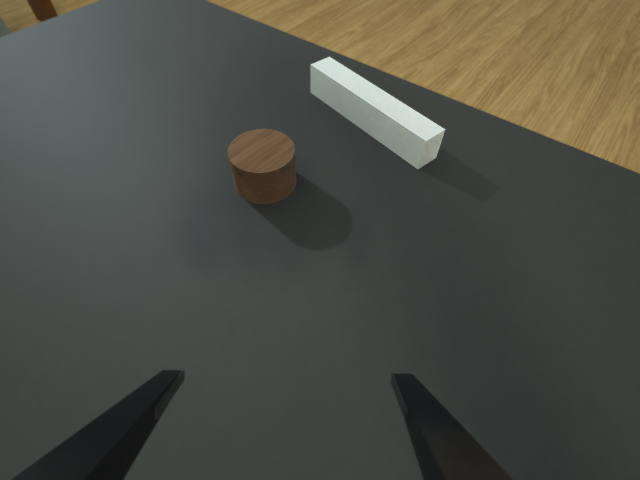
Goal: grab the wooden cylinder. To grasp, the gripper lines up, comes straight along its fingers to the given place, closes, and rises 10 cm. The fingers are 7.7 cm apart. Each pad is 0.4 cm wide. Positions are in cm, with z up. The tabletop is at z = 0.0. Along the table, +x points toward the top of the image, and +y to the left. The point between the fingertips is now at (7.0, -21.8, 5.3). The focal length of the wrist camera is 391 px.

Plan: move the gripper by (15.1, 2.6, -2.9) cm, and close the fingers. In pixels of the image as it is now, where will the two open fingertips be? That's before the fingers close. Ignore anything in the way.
(204, 159) and (319, 162)

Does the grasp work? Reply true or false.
true

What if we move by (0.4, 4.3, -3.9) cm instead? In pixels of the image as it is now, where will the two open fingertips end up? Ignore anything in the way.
(114, 393) and (283, 396)

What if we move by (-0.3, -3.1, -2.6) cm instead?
(273, 402) and (455, 404)

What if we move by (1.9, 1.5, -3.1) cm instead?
(177, 354) and (342, 356)

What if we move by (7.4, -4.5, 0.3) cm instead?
(308, 219) and (467, 222)
